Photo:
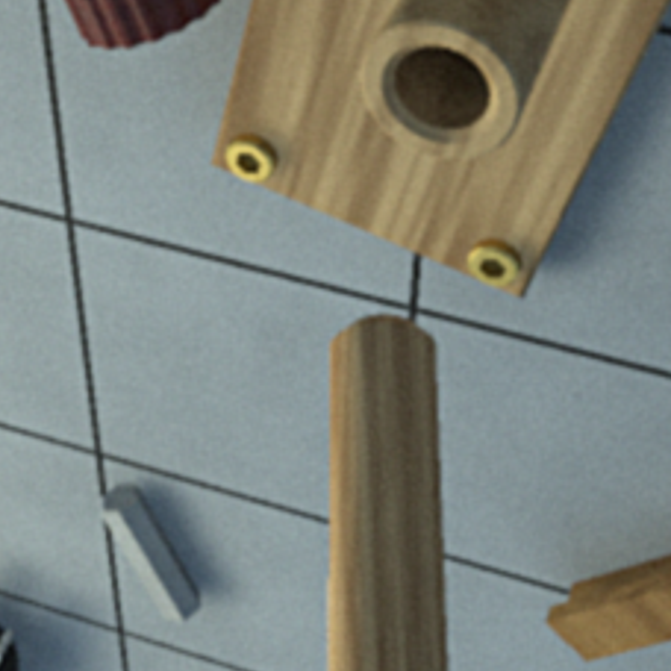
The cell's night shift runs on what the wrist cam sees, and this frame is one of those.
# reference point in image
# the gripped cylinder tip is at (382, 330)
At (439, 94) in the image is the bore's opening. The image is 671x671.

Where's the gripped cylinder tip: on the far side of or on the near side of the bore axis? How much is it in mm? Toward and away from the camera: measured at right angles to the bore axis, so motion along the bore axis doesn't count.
Far side, 7.0 mm

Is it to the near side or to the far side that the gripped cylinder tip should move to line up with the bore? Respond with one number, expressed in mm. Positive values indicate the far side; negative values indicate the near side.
-7.0

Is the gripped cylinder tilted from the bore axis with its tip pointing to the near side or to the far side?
Near side

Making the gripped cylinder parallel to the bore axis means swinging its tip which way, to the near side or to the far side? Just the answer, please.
Far side

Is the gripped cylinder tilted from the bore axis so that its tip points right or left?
Left
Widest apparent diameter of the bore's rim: 101 px
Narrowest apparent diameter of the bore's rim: 79 px
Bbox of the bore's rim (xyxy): [391, 51, 488, 135]
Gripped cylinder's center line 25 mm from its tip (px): (387, 613)
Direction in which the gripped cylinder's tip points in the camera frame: [0.00, -0.85, 0.52]
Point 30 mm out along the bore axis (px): (334, 302)
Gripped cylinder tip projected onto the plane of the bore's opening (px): (458, 166)
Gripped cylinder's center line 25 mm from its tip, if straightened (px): (280, 553)
